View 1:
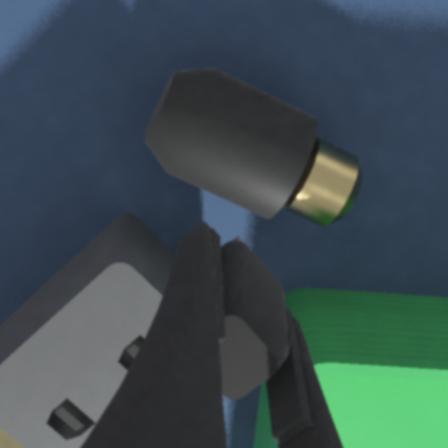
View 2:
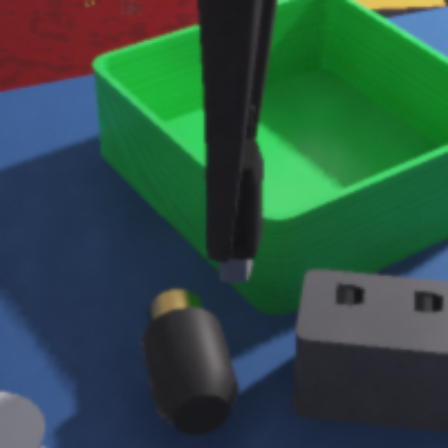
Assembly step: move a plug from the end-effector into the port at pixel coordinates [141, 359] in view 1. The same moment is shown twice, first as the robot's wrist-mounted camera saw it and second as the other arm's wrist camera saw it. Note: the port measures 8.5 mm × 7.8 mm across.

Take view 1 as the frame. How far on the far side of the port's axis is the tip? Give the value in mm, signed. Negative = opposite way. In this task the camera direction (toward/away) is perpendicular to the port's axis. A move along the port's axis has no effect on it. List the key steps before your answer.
View 1: tip at [237, 262], port at [141, 359]
View 2: tip at [236, 273], port at [349, 294]
Let g be the gap along the axis, d the offset away from view 1's camera, and s the offset to the right in view 1
s ≈ 19.1 mm
In view 1 it looks -19.2 mm out along the axis: 0.47 g + 0.88 d - 0.09 s = -19.2
In view 2 it looks 3.5 mm out along the axis: 0.75 g + 0.48 d + 0.46 s = 3.5
Solving: g = 8.6 mm, d = -24.5 mm
Final answer: -24.5
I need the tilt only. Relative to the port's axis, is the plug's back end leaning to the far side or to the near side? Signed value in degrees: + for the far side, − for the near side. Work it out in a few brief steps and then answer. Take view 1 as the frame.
If it were straight, the plug would be seen about 22° from end-on
It's seen about 19° from end-on
Its back end leans 22 - 19 = 3° to the near side, so its tip points to the far side
Final answer: -3
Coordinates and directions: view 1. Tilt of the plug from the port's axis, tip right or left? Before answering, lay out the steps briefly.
Tip at [237, 262]
30 mm back along its center line: [234, 325]
If it were straight, that would be at [248, 334]
The difference has a component of 14.0 px left
At about 6.39 px/mm, that's 14.0 / 6.39 = 2.2 mm
Its back end leans asin(2.2 / 30) = 4° that way, so its tip points right
Final answer: right
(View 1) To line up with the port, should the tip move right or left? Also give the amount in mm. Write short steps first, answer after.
Tip at [237, 262], port at [141, 359]
Gap along the axis ≈ 8.6 mm
Pushed straight in, it lands at [234, 246]
Its miss has a component of 95.5 px right
Scale that way ≈ 4.99 px/mm
Offset = 95.5 / 4.99 = 19.1 mm
Final answer: left, 19.1 mm
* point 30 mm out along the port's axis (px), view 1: [135, 439]
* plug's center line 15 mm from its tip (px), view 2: [236, 232]
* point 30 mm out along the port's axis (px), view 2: [355, 207]
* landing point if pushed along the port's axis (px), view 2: [236, 297]
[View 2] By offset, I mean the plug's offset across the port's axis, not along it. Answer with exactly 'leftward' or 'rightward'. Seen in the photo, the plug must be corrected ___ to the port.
rightward
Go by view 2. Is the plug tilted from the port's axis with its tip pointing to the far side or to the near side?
far side
